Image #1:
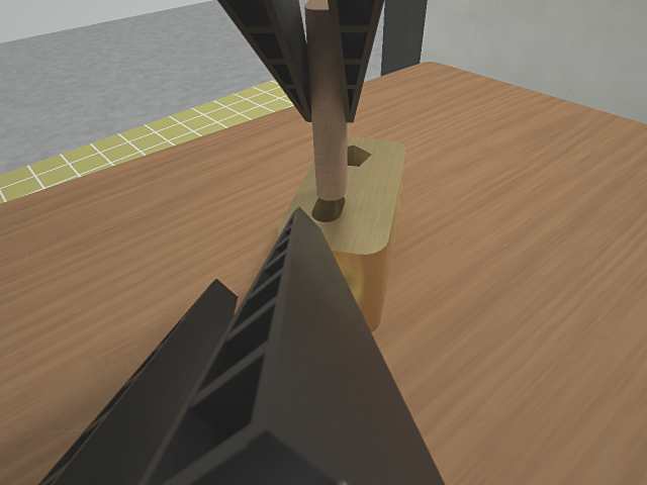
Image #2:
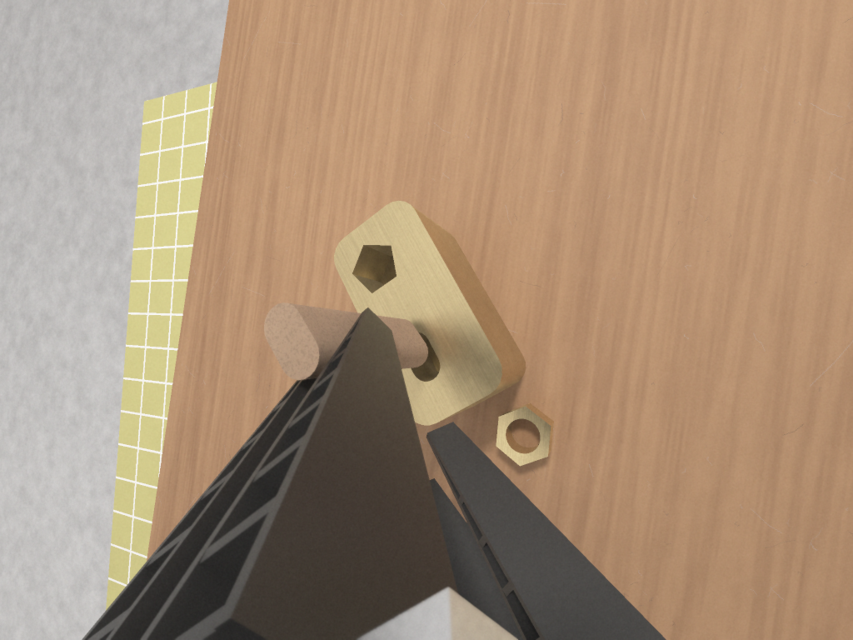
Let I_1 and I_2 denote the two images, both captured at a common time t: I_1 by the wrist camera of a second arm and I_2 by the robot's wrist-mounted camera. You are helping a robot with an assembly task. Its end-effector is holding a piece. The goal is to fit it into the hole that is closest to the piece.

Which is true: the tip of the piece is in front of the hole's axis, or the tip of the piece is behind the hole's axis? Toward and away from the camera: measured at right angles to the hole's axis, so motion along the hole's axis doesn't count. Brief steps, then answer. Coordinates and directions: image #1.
Image #1: tip at (332, 186), hole at (328, 206)
Image #2: tip at (407, 343), hole at (420, 356)
Let g be the gap along the axis, d the offset away from image #1's camera, and s the offset to the right in image #1
s ≈ 2.0 mm
In image #1 it looks 9.4 mm out along the axis: 0.8 g + 0.6 d = 9.4
In image #2 it looks -6.1 mm across the axis (down is positive): -0.75 d - 0.66 s = -6.1
Solving: g = 7.0 mm, d = 6.4 mm
Final answer: Behind
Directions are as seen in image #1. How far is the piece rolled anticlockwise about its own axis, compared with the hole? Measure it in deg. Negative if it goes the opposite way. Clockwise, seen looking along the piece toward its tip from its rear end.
7
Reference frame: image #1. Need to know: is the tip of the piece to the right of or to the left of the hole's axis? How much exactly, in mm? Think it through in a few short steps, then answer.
Tip at (332, 186), hole at (328, 206)
Gap along the axis ≈ 7.0 mm
Pushed straight in, it lands at (332, 198)
Its miss has a component of 4.1 px to the right
Scale that way ≈ 2.12 px/mm
Offset = 4.1 / 2.12 = 1.9 mm
Final answer: 1.9 mm right
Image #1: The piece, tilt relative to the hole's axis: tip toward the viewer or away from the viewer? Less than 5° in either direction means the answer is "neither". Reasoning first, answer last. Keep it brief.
Tip at (332, 186)
50 mm back along its center line: (328, 75)
If it were straight, that would be at (328, 75)
The difference has a component of 0.0 px toward the viewer
At about 0.92 px/mm, that's 0.0 / 0.92 = 0.0 mm
Its rear end leans asin(0.0 / 50) = 0° that way
Final answer: neither
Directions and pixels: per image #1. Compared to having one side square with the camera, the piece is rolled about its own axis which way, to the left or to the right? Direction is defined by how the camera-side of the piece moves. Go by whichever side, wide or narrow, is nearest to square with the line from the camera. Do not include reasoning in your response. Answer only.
Left
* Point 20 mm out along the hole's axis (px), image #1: (327, 169)
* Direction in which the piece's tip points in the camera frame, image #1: [0.04, 0.74, 0.67]
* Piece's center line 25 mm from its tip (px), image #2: (379, 342)
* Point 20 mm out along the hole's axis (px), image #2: (400, 357)
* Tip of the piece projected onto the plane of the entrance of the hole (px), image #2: (414, 343)
